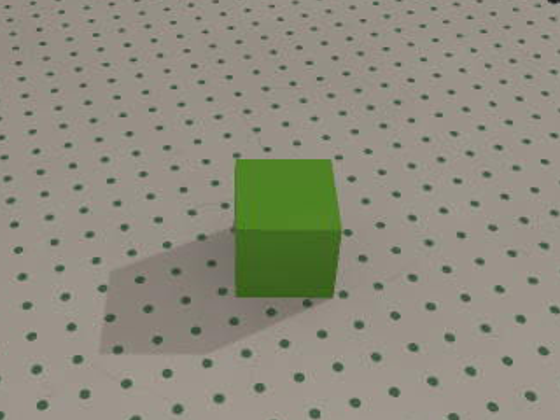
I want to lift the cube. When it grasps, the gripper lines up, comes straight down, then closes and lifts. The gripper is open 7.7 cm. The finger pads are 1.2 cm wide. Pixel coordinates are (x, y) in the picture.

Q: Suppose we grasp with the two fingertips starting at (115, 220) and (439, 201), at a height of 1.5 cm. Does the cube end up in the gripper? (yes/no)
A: yes
